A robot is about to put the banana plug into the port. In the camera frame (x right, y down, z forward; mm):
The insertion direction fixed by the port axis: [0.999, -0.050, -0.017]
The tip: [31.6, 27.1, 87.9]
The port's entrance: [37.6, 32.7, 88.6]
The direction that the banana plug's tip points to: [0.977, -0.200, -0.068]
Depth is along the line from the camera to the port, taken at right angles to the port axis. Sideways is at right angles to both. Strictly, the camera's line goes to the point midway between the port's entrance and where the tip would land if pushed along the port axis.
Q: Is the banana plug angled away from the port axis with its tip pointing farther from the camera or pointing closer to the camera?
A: Closer

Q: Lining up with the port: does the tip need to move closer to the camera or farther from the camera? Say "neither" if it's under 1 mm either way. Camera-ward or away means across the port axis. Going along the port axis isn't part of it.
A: Farther

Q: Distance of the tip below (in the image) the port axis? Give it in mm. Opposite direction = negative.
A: -5.3

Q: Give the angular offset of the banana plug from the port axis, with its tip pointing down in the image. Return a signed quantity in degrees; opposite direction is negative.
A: -7.2
